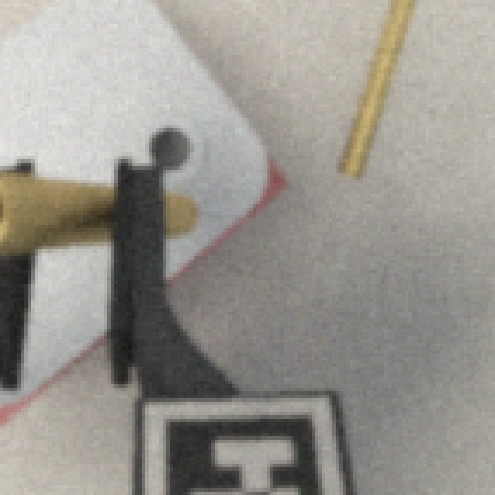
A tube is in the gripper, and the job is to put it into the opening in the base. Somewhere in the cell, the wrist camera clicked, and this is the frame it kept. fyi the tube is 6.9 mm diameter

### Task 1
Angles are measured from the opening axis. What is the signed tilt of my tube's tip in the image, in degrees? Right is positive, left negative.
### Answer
15°
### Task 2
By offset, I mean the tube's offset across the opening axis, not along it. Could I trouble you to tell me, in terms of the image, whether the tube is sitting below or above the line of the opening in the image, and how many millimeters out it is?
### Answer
Below, 12 mm
